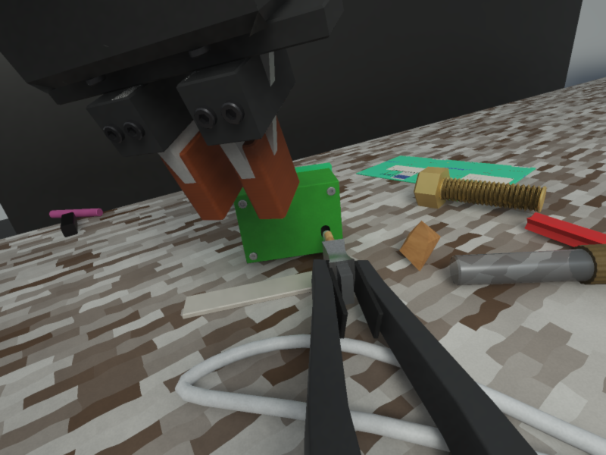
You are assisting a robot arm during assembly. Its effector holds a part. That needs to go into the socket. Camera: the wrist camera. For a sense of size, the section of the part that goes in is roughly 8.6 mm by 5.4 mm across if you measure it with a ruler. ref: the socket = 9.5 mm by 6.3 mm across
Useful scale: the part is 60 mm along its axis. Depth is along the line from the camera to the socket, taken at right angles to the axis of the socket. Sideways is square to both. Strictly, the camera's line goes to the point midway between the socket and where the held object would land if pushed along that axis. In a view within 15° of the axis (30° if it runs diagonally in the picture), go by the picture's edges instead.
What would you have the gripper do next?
It's lined up and straight, so slide it straight in.
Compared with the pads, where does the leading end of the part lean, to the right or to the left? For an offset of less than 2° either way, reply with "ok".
ok
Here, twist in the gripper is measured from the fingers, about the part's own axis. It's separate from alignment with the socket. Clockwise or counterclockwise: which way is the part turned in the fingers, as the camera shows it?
counterclockwise
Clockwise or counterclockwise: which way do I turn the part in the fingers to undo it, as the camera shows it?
clockwise
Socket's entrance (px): (325, 231)
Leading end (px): (326, 236)
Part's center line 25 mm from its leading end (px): (334, 255)
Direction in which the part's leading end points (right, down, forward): [-0.07, -0.41, 0.91]
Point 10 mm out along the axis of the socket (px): (328, 238)
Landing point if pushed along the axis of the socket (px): (325, 232)
